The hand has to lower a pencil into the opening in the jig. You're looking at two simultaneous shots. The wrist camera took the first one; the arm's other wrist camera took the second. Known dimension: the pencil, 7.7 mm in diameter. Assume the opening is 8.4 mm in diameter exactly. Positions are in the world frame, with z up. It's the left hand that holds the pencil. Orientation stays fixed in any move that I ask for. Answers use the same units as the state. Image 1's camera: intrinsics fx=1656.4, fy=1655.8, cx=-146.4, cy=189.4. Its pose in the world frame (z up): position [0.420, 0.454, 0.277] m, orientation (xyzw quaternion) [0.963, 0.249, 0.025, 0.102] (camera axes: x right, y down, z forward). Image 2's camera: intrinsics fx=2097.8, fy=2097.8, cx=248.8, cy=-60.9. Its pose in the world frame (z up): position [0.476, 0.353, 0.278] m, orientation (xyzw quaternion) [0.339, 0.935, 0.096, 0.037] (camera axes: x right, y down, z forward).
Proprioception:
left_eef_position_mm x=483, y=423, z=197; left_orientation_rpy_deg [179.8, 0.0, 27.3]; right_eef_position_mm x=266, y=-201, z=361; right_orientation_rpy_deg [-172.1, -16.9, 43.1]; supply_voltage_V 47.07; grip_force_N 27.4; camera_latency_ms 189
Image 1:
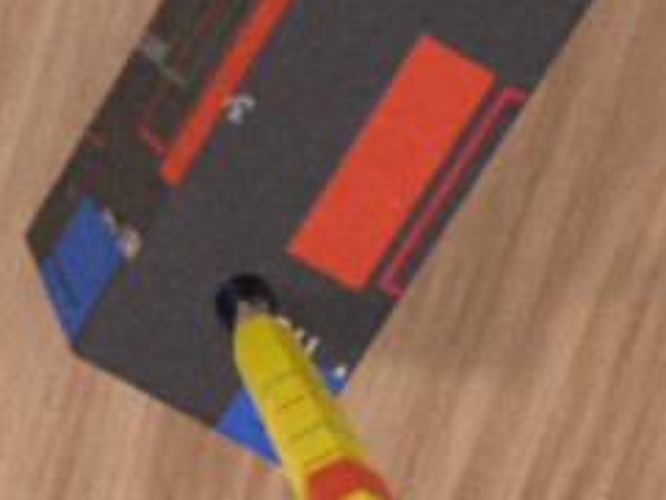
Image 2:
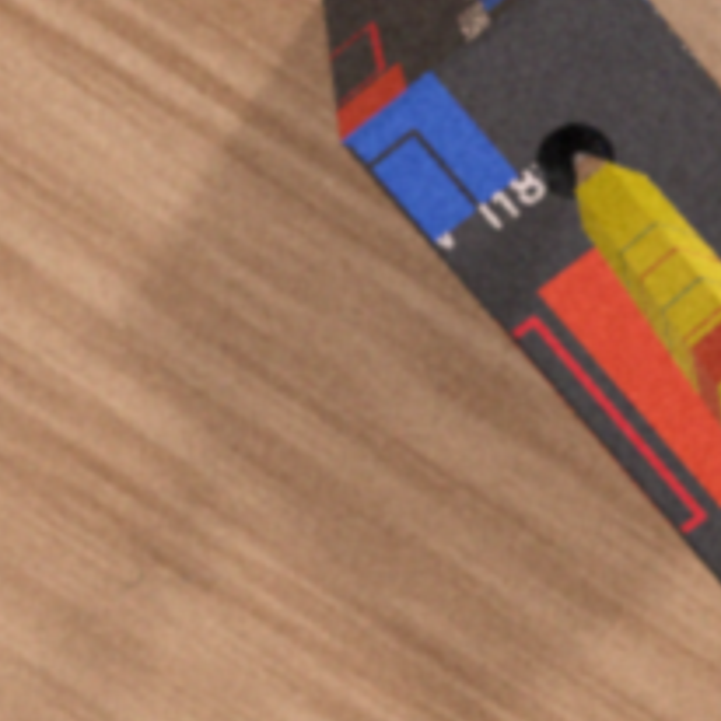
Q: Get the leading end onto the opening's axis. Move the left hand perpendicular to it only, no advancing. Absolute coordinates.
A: x=484, y=423, z=197
